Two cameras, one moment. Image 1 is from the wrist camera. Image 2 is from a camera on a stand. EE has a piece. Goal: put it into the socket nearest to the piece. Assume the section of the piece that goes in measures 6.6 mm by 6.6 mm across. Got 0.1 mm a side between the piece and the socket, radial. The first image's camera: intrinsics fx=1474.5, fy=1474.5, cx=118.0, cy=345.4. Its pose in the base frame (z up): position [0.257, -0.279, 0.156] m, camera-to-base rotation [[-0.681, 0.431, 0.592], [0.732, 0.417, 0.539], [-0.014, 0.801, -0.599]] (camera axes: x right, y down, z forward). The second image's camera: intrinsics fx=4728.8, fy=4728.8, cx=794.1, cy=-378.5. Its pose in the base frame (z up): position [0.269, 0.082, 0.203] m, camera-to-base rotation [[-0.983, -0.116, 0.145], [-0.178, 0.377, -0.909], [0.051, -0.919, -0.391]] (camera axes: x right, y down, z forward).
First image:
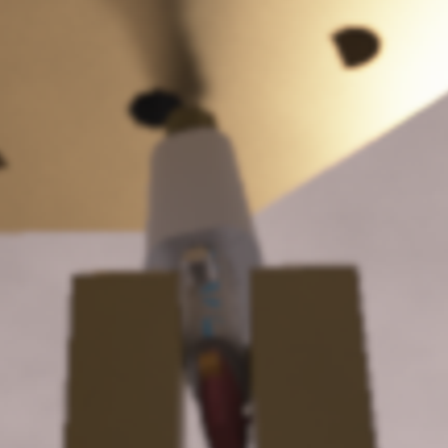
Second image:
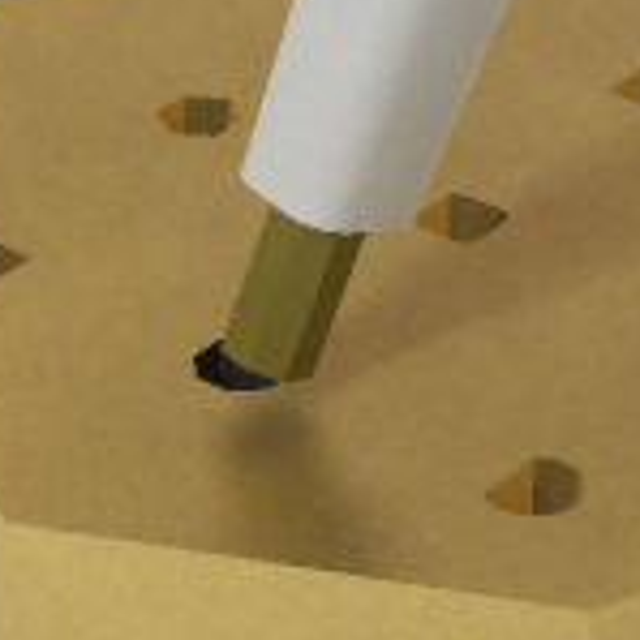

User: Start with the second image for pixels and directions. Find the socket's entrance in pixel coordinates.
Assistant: [244, 364]
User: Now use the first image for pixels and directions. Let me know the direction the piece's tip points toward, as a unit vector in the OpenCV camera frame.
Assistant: [0.00, -0.54, 0.84]
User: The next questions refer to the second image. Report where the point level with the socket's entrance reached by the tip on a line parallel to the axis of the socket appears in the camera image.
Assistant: [266, 395]
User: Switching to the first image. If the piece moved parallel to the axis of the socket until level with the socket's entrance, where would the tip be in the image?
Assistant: [191, 112]
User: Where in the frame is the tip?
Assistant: [191, 129]
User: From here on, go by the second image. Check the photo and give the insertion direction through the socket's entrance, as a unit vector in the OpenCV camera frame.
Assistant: [-0.05, 0.92, 0.39]
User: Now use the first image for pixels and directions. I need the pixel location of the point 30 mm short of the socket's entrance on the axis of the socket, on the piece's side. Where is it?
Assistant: [156, 302]
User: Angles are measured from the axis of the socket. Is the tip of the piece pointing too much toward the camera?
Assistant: No
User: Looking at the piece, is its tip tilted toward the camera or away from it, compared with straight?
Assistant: away
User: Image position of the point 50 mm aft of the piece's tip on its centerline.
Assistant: [216, 355]
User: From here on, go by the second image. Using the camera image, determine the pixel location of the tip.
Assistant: [266, 358]
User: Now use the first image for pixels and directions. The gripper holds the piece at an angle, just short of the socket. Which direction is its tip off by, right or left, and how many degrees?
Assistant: Left, 2 degrees
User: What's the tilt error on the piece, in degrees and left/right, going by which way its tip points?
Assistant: 2° left
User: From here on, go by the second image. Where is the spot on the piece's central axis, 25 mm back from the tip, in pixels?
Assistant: [387, 31]
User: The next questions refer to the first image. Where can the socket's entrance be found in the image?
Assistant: [156, 109]
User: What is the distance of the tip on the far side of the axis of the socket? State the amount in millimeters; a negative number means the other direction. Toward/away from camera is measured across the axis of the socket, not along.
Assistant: 0.6
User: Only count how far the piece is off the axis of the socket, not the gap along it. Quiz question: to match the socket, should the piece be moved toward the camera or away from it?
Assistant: Toward it
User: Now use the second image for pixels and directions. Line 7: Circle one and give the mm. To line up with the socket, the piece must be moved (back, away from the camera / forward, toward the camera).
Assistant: Back, away from the camera, 4.0 mm
